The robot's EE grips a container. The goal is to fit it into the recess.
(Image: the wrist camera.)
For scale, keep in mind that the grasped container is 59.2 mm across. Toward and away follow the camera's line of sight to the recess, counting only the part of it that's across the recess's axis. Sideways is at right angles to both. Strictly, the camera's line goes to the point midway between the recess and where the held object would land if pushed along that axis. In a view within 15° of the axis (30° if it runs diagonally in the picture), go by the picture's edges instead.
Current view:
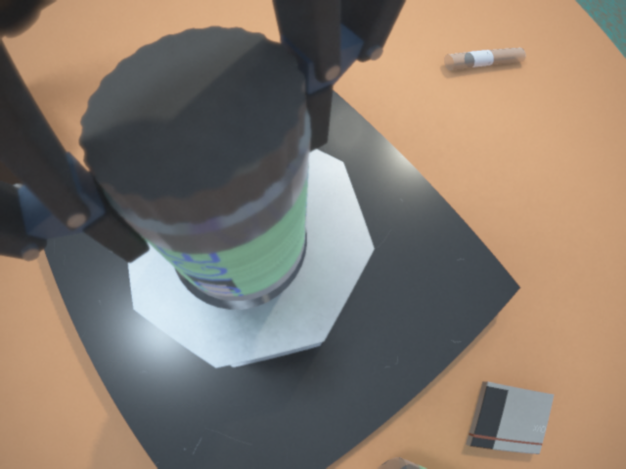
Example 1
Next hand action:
It's lined up and straight, so push it straight in.
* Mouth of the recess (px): (236, 239)
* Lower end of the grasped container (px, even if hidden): (239, 236)
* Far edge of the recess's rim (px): (210, 185)
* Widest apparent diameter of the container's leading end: 121 px
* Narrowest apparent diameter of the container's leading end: 111 px
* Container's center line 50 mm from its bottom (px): (216, 179)
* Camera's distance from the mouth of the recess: 16.3 cm
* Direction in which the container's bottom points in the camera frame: [-0.04, 0.38, 0.93]
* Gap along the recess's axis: 1.9 mm
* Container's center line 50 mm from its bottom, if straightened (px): (213, 183)
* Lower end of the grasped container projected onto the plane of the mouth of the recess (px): (239, 238)
